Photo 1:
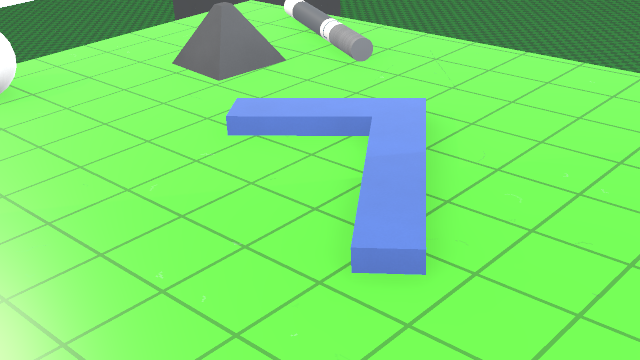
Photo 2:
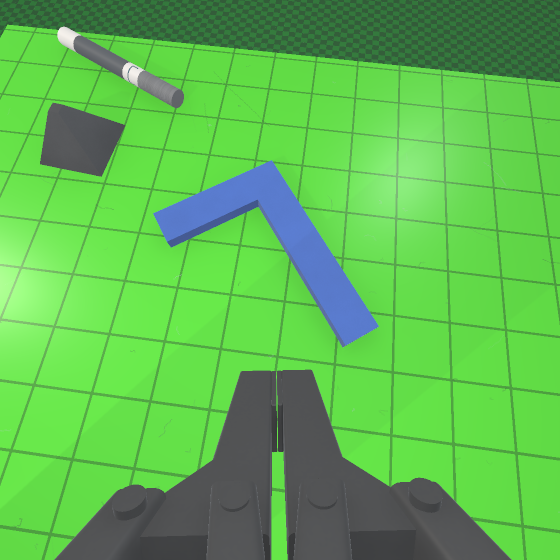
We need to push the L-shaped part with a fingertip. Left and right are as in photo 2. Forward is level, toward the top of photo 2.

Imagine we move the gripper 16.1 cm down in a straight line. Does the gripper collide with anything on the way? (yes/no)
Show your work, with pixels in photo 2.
Path of the gripper's tip: (276, 391) to (276, 392)
Height above the table: 14.7 cm to -1.4 cm
After 14.4 cm, a finger hits the table at (290, 400).
Answer: yes
